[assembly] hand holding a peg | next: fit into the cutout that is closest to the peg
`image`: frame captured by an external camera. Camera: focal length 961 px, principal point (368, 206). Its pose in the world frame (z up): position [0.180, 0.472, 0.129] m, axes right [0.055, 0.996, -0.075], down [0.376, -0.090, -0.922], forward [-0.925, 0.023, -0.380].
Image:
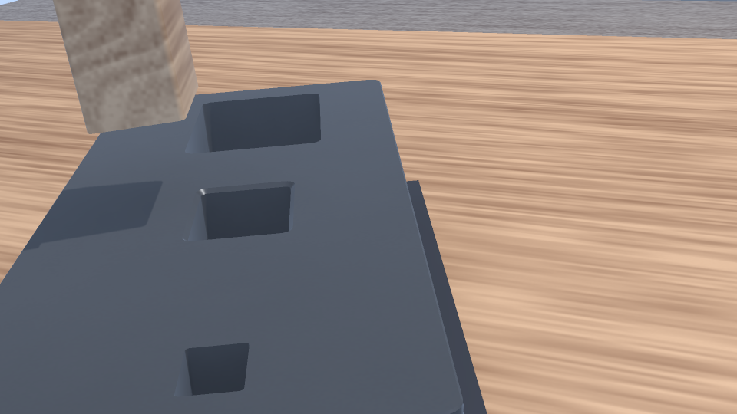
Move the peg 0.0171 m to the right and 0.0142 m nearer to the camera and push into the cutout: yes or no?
No. Tilt the peg's rear end 4 degrees to the right, pivoting on its leading end. Then make that move, and push it straight in.
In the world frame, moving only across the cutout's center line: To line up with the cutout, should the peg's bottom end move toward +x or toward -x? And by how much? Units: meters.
+x, 0.0112 m
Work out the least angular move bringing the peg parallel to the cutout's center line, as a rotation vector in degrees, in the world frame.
[-4, 0, 0]
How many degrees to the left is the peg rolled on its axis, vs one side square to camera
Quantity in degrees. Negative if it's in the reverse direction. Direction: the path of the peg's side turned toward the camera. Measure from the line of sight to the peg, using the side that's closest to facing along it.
12
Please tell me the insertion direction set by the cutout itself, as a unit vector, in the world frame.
[0.00, 0.00, -1.00]
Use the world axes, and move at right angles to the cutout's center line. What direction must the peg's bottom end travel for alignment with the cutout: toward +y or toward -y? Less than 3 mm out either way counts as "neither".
+y
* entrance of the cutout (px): (241, 209)
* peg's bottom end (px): (146, 108)
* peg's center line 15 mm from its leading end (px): (130, 41)
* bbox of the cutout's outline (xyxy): [185, 182, 290, 239]
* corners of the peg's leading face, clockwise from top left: (111, 97), (199, 84), (185, 120), (86, 134)
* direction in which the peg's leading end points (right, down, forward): [0.14, 0.91, 0.38]
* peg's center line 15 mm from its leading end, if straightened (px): (134, 41)
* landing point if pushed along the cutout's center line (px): (161, 198)
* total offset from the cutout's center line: 0.0222 m
